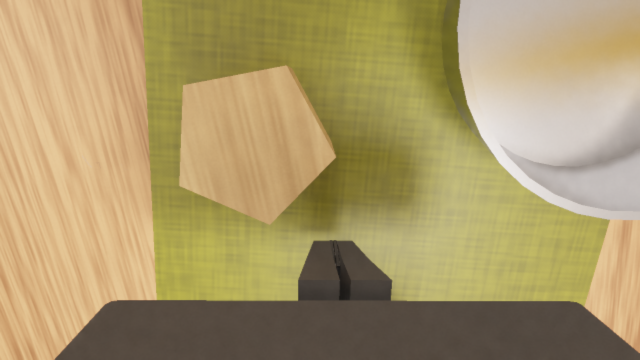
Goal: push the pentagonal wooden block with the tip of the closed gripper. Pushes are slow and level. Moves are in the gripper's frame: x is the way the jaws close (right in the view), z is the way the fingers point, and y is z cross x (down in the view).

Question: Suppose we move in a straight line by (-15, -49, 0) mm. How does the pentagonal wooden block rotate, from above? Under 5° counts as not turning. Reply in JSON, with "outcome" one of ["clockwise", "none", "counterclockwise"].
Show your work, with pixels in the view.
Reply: The push goes from (332, 252) to (298, 143).
In the view, it goes mostly up.
The center of mass is at (258, 138).
The push's line passes right of the center of mass.
Pushing up, right of the center of mass, turns it counterclockwise.
Answer: {"outcome": "counterclockwise"}
